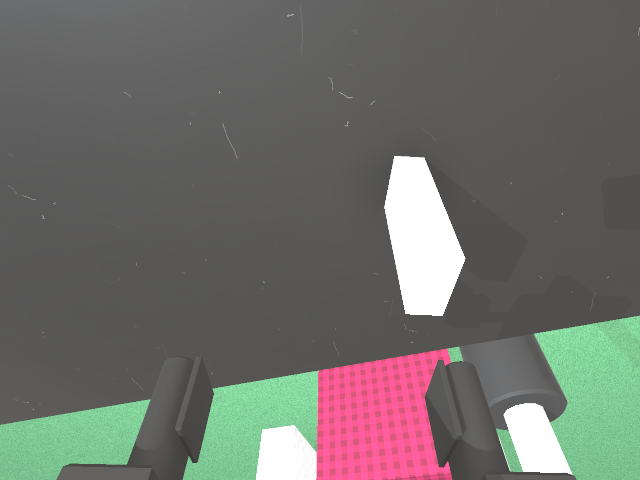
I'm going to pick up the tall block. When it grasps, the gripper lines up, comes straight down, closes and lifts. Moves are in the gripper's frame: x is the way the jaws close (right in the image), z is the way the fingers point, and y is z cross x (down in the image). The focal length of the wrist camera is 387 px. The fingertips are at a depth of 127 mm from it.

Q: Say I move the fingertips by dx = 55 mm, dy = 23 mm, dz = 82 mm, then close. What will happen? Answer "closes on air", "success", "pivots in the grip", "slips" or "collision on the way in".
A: success
